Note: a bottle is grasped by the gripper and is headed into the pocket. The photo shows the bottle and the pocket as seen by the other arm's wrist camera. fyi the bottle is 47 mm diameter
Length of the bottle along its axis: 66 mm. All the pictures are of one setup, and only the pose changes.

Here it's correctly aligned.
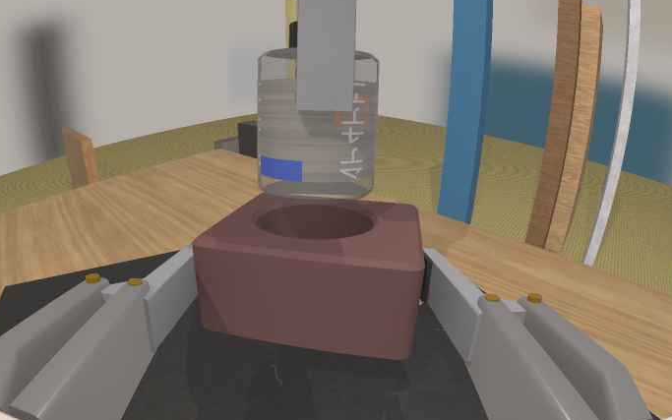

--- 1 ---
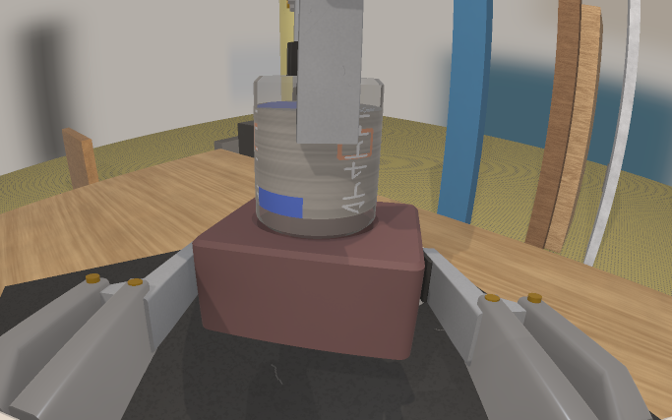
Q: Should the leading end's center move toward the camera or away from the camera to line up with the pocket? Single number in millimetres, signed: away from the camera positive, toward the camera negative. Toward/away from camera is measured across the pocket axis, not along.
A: 7.1

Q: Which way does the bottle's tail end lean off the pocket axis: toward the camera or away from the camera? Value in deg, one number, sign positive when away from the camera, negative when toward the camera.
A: -4.0
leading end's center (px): x=315, y=215
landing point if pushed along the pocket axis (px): x=315, y=221
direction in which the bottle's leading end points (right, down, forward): [-0.03, 0.93, 0.38]

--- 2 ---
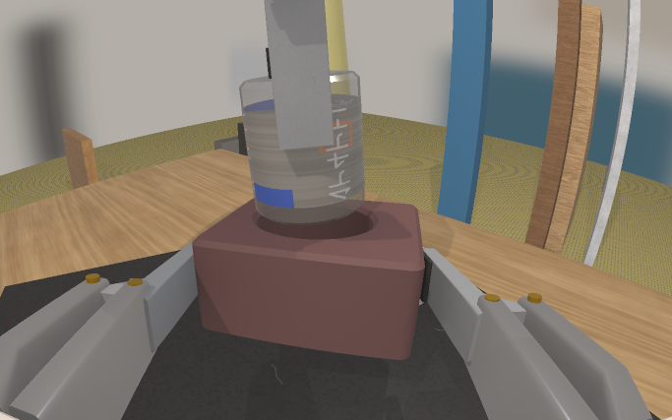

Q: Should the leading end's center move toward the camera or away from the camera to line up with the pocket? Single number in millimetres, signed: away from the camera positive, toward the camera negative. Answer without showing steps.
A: -6.3

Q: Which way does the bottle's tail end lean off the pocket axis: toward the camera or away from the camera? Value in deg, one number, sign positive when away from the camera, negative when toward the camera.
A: -7.5
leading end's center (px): x=310, y=202
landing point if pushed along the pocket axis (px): x=310, y=211
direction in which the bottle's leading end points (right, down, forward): [0.07, 0.90, 0.43]

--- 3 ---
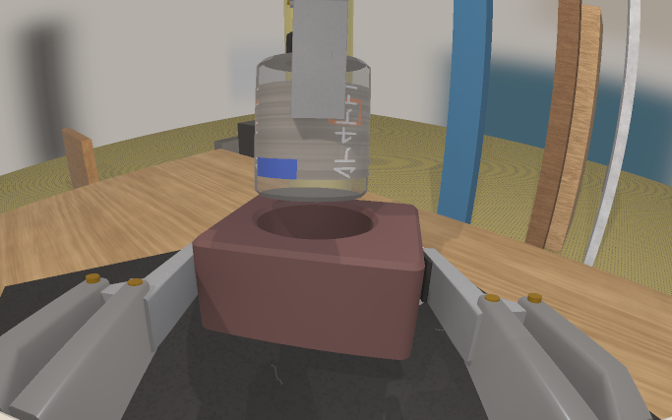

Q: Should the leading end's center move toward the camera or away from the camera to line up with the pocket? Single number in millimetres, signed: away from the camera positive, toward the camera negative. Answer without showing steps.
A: -2.6

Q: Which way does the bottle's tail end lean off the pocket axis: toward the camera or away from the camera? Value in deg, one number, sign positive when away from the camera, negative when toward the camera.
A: 6.4
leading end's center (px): x=310, y=193
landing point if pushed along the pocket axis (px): x=310, y=214
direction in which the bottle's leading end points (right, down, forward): [-0.02, 0.98, 0.20]

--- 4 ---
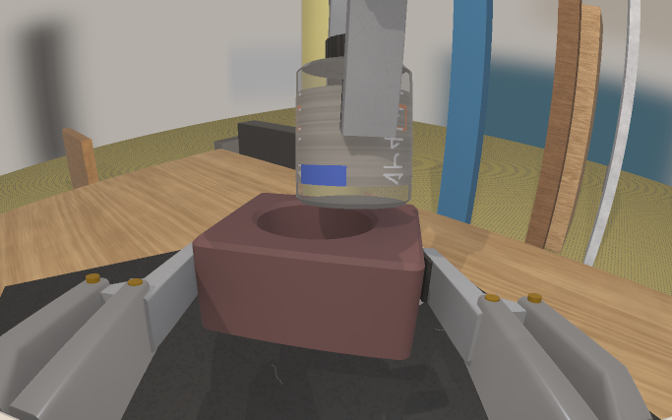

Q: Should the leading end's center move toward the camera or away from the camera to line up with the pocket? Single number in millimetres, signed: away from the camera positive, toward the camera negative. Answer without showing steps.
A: 0.8

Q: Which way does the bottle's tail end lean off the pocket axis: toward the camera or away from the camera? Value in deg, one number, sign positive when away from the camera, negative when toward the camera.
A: 8.0
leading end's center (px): x=353, y=201
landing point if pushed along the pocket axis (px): x=352, y=218
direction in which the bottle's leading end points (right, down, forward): [0.00, 0.99, 0.17]

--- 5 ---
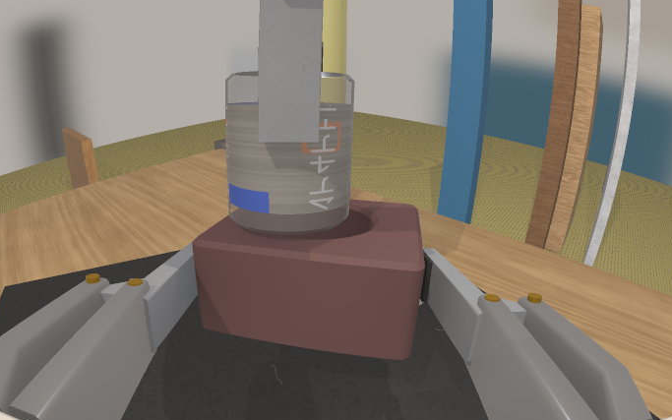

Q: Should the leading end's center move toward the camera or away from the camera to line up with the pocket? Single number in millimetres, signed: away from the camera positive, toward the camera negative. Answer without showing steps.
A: 8.3

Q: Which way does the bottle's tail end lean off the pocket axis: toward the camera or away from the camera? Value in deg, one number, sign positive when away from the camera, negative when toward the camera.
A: -0.9
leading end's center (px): x=288, y=214
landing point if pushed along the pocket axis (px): x=288, y=222
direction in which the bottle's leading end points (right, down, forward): [-0.03, 0.95, 0.32]

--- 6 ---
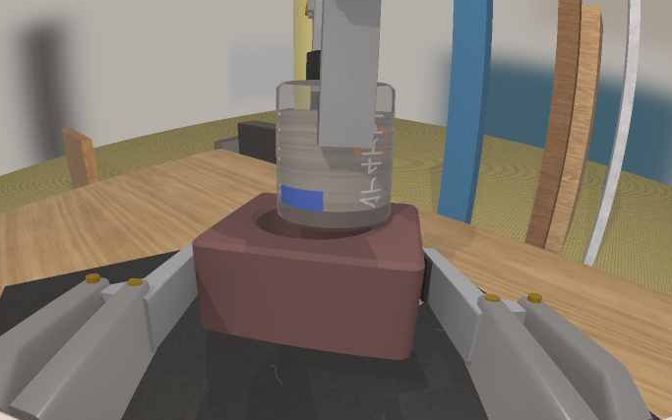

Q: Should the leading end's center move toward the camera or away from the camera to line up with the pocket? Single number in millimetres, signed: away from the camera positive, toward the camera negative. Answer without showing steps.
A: -1.2

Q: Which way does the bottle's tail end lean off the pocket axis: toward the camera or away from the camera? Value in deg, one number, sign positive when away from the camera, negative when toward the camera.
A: 0.8
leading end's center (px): x=333, y=214
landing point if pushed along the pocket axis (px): x=333, y=216
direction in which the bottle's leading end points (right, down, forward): [-0.01, 0.96, 0.30]
